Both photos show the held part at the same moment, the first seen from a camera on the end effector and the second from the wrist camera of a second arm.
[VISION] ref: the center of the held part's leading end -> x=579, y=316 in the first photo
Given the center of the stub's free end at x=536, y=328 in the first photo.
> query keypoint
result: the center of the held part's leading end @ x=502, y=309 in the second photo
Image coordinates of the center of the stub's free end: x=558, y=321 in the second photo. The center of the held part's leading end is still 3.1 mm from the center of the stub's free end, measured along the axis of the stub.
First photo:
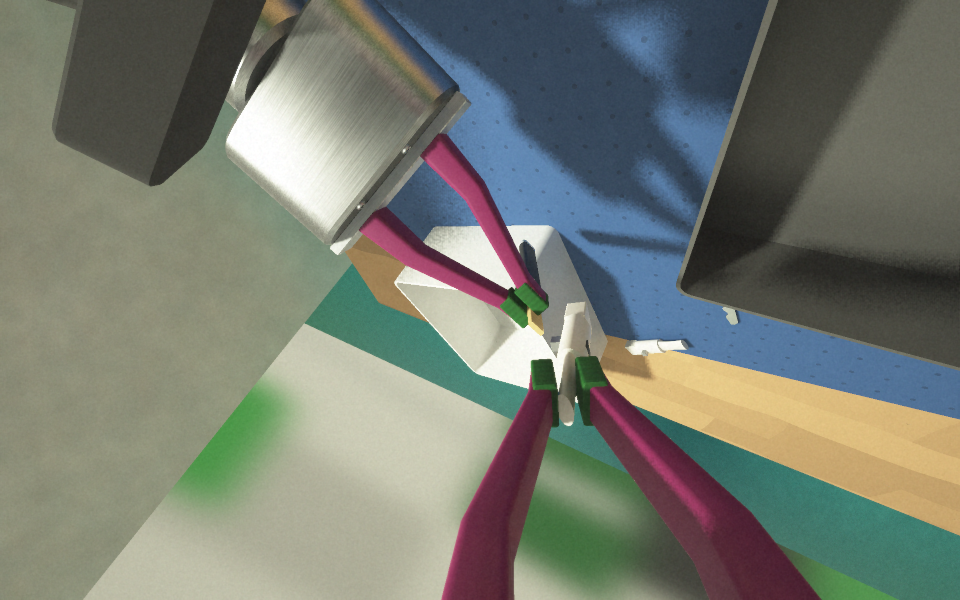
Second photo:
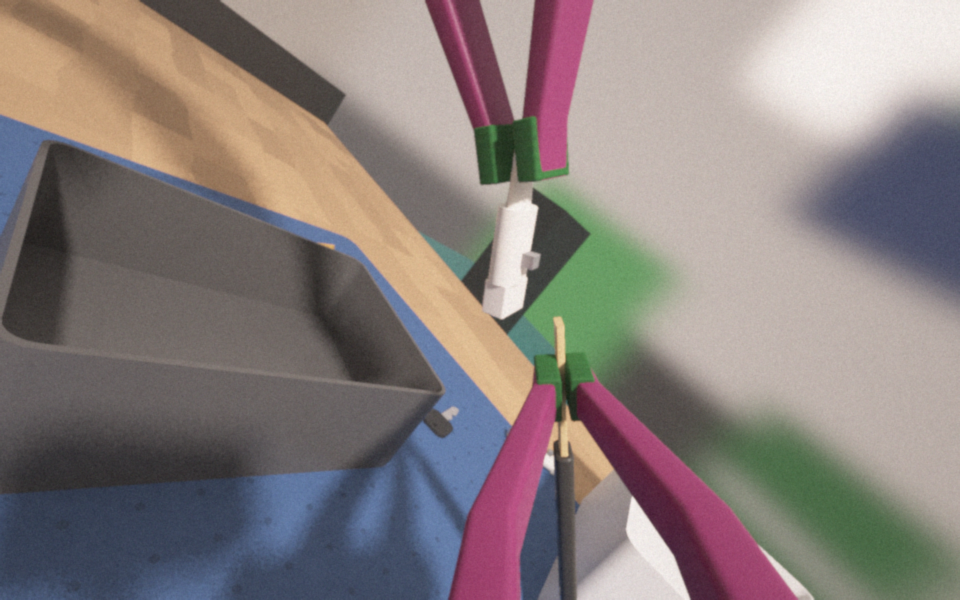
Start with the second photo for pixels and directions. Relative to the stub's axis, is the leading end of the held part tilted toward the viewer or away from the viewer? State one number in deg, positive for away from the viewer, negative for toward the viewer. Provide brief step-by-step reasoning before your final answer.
If it were straight, the held part would be seen about 71° from end-on
It's seen about 65° from end-on
Its rear end leans 71 - 65 = 6° toward the viewer, so its leading end points away from the viewer
=> 6
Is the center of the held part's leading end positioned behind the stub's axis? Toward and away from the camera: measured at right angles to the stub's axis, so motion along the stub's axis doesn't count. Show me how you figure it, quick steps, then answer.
The second photo: leading end at x=502, y=309, stub at x=558, y=321
The first photo: leading end at x=579, y=316, stub at x=536, y=328
Let g be the gap along the axis, d the offset away from the second photo's camera, and s the offset to the right in the second photo
s ≈ -19.8 mm
In the second photo it looks 5.0 mm out along the axis: 0.93 g + 0.36 d + 0.03 s = 5.0
In the first photo it looks 20.3 mm across the axis (right is positive): 0.59 d - 0.81 s = 20.3
Solving: g = 3.2 mm, d = 7.2 mm
=> Yes
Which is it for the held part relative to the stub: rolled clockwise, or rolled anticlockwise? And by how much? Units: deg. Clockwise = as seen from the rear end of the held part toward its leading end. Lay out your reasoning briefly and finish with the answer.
Across its leading end, its midline runs from x=492, y=305 to x=512, y=313
Matched to the stub, that would run from x=490, y=307 to x=514, y=311
So it's rolled about 31° clockwise
=> Clockwise, 31 degrees
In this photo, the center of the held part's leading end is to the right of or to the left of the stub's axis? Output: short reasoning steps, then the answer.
Leading end at x=502, y=309, stub at x=558, y=321
Gap along the axis ≈ 3.1 mm
Pushed straight on, it lands at x=502, y=317
Its miss has a component of 55.3 px to the left
Scale that way ≈ 2.79 px/mm
Offset = 55.3 / 2.79 = 19.8 mm
=> Left
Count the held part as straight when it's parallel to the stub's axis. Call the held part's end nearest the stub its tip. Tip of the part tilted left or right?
Left
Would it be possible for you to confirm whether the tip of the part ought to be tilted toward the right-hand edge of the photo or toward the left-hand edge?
It ought to be tilted toward the right-hand edge.
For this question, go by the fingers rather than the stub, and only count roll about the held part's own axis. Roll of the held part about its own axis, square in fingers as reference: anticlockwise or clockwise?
Anticlockwise
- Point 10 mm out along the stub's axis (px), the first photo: x=537, y=339
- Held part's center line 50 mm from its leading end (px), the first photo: x=568, y=386
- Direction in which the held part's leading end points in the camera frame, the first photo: [0.28, -0.47, 0.83]
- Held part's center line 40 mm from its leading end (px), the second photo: x=519, y=200
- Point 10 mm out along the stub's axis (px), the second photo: x=557, y=294
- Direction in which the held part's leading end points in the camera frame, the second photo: [-0.12, 0.91, 0.40]
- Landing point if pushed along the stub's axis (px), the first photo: x=578, y=313
